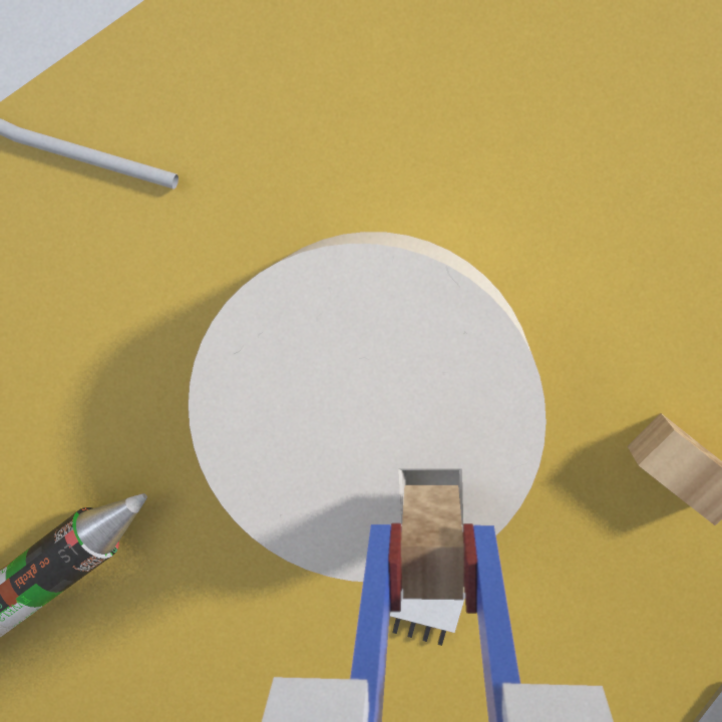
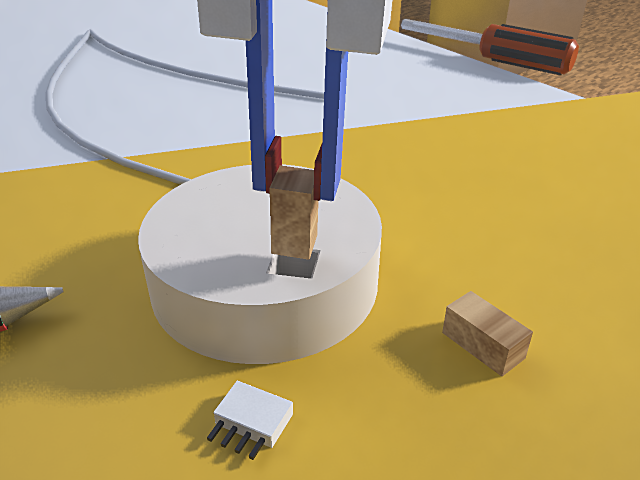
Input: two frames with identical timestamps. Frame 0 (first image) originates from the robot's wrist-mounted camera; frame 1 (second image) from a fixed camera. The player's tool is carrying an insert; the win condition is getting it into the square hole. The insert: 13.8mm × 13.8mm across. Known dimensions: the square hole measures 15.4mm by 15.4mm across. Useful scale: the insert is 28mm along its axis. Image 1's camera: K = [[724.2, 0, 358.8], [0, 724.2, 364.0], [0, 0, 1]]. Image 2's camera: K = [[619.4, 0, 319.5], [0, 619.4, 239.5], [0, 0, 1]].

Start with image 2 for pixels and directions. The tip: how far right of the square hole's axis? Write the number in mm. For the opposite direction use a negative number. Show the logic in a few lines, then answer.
Tip at [294, 244], square hole at [293, 261]
Gap along the axis ≈ 7.5 mm
Pushed straight in, it lands at [295, 260]
Its miss has a component of 1.3 px right
Scale that way ≈ 2.74 px/mm
Offset = 1.3 / 2.74 = 0.5 mm
So: +0.5
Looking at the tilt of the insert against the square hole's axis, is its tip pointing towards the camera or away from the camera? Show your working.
Tip at [294, 244]
20 mm back along its center line: [294, 199]
If it were straight, that would be at [293, 197]
The difference has a component of 1.9 px towards the camera
At about 1.59 px/mm, that's 1.9 / 1.59 = 1.2 mm
Its rear end leans asin(1.2 / 20) = 3° that way, so its tip points away from the camera
So: away
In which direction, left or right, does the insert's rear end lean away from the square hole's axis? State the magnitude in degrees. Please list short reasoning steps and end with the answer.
Tip at [294, 244]
20 mm back along its center line: [294, 199]
If it were straight, that would be at [293, 197]
The difference has a component of 1.6 px right
At about 2.95 px/mm, that's 1.6 / 2.95 = 0.5 mm
Its rear end leans asin(0.5 / 20) = 1° that way, so its tip points left
So: right, 1 deg
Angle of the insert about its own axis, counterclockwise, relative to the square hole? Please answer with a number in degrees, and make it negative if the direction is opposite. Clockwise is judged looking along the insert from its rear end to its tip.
-1
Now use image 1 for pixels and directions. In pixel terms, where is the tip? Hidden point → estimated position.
[431, 509]
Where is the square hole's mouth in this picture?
[431, 497]
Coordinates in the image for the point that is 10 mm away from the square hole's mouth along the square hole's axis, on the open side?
[429, 515]
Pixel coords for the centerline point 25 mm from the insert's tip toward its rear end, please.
[432, 565]
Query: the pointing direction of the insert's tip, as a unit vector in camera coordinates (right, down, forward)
[0.09, -0.32, 0.94]
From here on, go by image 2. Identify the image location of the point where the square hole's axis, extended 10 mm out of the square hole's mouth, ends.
[293, 239]
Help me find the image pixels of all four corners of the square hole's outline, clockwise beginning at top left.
[278, 246], [318, 251], [310, 277], [268, 272]
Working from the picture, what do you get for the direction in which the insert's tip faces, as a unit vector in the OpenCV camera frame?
[-0.03, 0.77, 0.64]
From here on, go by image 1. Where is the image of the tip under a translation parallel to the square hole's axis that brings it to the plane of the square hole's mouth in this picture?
[432, 496]
